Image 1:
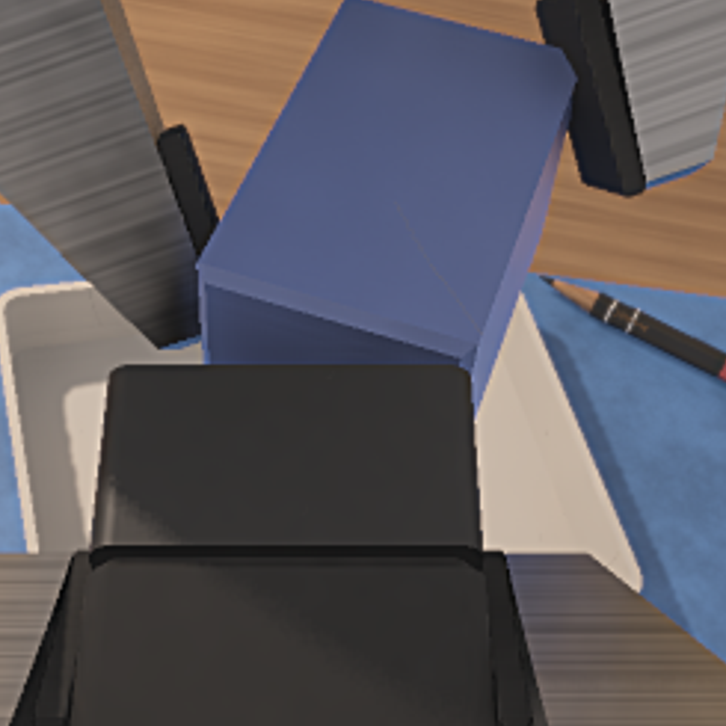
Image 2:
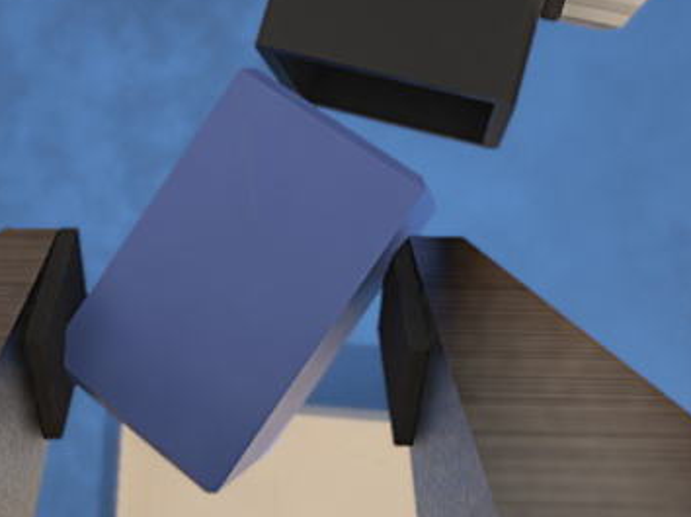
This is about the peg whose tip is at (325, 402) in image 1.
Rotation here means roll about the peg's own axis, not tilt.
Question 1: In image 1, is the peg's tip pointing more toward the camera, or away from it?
Toward
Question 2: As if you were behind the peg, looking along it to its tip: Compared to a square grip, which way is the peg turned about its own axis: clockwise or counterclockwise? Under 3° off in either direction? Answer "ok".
Counterclockwise
